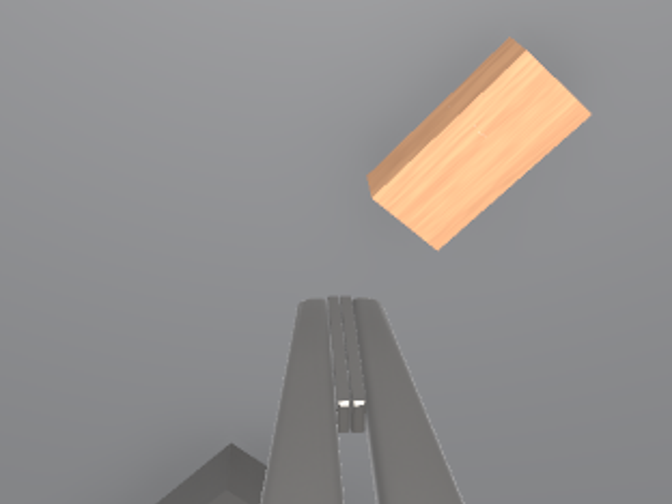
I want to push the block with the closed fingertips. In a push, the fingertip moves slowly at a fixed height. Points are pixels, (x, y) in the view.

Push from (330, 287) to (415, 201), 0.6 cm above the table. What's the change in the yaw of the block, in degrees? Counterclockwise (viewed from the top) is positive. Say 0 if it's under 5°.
0
